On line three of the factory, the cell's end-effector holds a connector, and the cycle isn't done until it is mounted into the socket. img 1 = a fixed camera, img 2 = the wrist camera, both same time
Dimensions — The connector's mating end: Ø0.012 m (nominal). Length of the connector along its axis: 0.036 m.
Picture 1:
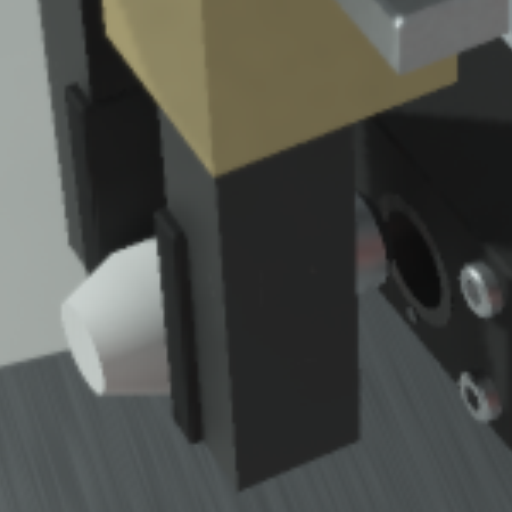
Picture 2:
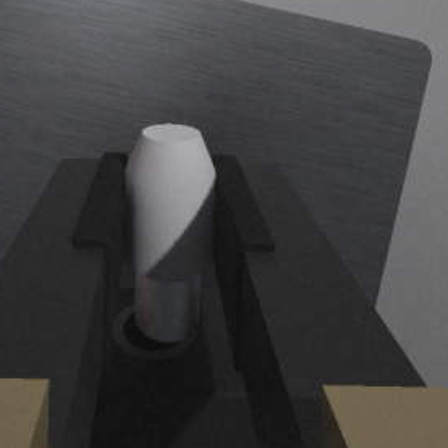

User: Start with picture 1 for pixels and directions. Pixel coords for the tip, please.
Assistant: (375, 229)

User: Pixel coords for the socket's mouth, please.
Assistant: (413, 259)

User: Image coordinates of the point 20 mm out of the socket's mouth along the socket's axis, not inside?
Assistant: (259, 327)

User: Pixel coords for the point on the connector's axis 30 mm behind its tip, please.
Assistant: (135, 326)

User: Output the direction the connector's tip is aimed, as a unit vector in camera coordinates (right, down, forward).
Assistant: [0.89, -0.36, 0.27]

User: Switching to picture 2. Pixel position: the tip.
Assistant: (166, 326)

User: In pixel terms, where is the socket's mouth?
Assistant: (154, 327)

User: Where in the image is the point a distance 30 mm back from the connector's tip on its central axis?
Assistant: (170, 167)

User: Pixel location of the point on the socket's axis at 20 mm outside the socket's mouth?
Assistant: (154, 226)

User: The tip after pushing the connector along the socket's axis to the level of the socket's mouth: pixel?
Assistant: (166, 345)

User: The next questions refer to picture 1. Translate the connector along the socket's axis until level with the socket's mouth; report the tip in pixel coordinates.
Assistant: (402, 217)

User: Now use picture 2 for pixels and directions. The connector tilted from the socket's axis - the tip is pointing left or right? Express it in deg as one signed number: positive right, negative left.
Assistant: -1

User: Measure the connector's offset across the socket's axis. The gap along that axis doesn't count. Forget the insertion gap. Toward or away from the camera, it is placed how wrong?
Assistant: Too much toward the camera

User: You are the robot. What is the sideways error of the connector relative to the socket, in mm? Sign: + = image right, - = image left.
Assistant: +2.4 mm

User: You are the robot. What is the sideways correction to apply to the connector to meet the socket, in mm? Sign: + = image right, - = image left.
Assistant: -2.4 mm
